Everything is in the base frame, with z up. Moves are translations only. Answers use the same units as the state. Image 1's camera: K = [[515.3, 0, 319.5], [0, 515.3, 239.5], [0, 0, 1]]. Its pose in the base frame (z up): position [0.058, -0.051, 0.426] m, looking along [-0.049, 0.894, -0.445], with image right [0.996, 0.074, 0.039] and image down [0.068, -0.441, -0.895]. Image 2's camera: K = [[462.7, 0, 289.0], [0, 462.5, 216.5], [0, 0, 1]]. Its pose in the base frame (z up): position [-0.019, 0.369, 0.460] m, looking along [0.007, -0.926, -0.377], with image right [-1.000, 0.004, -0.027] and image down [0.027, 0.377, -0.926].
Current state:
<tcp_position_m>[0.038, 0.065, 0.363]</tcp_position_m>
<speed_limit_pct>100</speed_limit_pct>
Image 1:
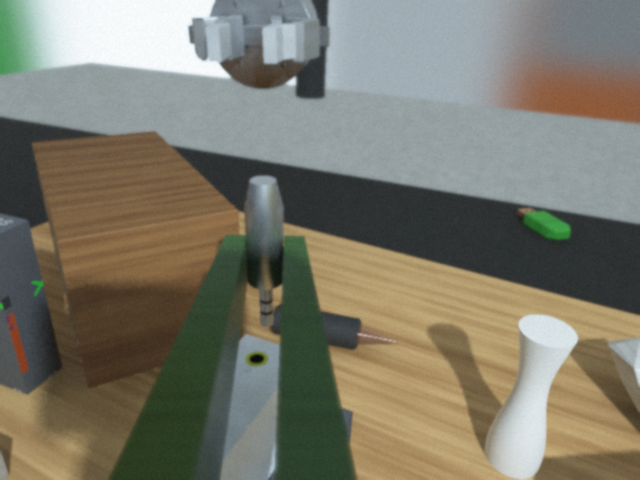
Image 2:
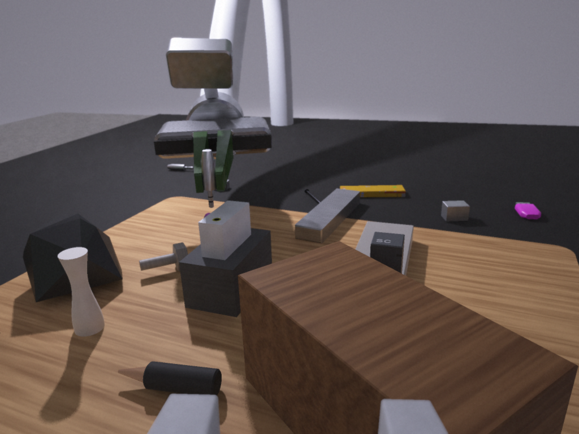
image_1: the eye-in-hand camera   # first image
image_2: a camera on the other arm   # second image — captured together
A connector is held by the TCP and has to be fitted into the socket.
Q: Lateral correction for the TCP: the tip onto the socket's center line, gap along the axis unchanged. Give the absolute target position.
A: [0.035, 0.063, 0.363]

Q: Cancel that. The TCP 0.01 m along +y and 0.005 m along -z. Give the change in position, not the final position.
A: [0.000, 0.010, -0.005]
